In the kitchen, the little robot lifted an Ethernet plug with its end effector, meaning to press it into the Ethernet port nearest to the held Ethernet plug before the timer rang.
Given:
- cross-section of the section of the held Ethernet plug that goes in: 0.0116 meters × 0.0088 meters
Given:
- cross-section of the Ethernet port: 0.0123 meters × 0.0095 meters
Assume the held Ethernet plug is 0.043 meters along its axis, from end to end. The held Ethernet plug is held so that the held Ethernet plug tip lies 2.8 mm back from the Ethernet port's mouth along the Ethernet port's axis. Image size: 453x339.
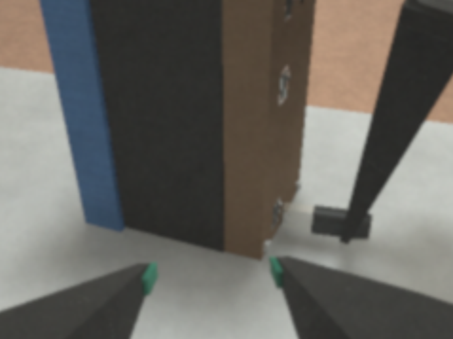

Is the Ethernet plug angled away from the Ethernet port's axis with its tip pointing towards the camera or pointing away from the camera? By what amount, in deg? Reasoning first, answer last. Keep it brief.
If it were straight, the Ethernet plug would be seen about 78° from end-on
It's seen about 85° from end-on
Its rear end leans 85 - 78 = 7° away from the camera, so its tip points towards the camera
Final answer: Towards, 7°
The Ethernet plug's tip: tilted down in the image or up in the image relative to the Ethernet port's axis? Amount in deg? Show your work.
Tip at (282, 215)
30 mm back along its center line: (342, 223)
If it were straight, that would be at (341, 228)
The difference has a component of 5.8 px up in the image
At about 2.04 px/mm, that's 5.8 / 2.04 = 2.8 mm
Its rear end leans asin(2.8 / 30) = 5° that way, so its tip points down in the image
Final answer: Down, 5°
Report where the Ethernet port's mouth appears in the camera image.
(275, 214)
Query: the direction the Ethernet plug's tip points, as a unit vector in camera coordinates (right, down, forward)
[-0.98, -0.14, 0.15]
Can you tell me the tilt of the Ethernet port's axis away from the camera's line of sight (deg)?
77°
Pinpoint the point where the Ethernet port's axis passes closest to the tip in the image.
(280, 215)
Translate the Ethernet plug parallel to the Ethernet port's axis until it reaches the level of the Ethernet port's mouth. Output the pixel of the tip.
(277, 214)
